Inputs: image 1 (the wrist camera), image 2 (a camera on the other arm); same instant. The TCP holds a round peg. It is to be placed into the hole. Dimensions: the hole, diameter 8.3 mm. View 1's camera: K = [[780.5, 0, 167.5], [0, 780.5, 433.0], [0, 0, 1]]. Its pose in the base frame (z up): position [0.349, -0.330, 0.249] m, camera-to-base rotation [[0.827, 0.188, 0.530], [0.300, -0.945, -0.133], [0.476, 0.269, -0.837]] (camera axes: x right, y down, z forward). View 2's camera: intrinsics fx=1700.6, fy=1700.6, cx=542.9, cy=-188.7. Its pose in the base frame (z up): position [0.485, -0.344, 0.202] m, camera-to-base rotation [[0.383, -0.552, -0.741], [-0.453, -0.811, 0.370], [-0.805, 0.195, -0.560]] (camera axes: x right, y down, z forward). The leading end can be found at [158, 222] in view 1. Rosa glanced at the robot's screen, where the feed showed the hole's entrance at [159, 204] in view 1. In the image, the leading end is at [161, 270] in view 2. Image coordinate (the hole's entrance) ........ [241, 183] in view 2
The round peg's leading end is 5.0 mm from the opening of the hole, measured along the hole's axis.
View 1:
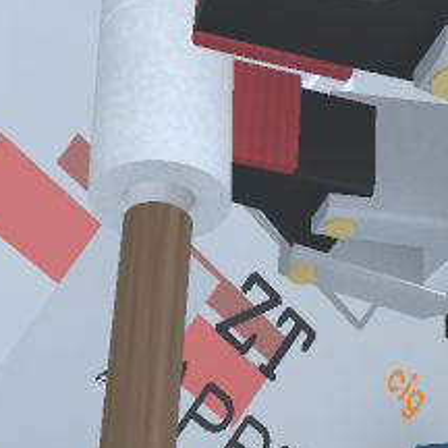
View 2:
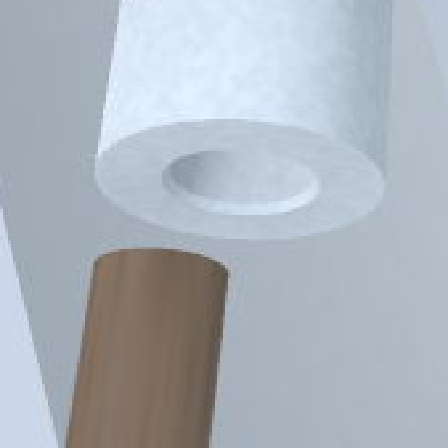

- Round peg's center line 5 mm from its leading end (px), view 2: [149, 358]
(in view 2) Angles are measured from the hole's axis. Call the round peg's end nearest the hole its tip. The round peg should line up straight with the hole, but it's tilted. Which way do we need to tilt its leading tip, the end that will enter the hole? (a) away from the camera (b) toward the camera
a
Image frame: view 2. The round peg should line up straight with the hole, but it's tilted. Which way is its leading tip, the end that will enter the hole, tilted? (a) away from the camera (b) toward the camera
b
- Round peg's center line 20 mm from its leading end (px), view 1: [142, 391]
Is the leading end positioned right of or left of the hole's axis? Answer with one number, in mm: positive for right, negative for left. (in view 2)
-4.0
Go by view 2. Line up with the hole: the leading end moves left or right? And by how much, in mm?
Right, 4.0 mm
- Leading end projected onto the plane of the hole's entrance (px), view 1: [159, 182]
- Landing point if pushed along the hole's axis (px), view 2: [171, 189]
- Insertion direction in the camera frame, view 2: [-0.01, -0.81, 0.59]
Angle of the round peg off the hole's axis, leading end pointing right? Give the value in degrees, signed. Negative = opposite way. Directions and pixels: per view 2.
1
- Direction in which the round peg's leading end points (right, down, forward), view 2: [0.01, -0.83, 0.56]
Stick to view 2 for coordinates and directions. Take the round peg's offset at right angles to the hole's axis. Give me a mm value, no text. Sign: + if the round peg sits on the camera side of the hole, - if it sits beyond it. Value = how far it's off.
-1.6
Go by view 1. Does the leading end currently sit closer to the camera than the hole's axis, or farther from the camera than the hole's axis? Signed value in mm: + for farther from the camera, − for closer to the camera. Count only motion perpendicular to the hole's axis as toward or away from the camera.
-4.3
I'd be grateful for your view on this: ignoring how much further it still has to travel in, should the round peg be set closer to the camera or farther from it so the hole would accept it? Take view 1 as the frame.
farther
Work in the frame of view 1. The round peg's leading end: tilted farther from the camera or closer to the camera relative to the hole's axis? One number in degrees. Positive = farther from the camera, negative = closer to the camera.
1
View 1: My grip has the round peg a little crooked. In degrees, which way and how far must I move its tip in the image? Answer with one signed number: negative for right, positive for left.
2°
